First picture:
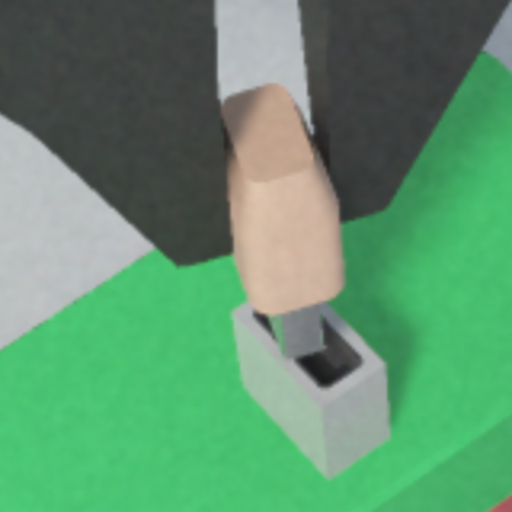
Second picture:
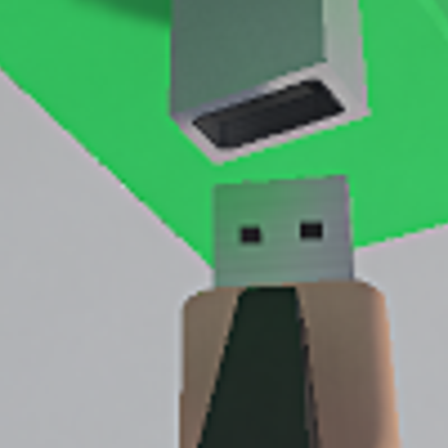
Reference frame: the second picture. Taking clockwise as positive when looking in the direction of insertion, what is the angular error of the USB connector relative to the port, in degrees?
20°
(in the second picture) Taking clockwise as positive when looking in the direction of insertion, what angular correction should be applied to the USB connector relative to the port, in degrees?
-20°
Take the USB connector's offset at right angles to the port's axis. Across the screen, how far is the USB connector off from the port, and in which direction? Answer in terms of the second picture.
1.1 mm to the right
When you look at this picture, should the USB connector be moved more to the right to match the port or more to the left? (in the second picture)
left
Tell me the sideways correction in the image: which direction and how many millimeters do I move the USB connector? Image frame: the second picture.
Left, 1.1 mm
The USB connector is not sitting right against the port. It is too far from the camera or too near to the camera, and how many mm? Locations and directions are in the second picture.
Too far from the camera, by 1.8 mm.
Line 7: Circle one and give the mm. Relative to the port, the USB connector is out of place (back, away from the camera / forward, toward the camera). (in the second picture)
Back, away from the camera, 1.8 mm
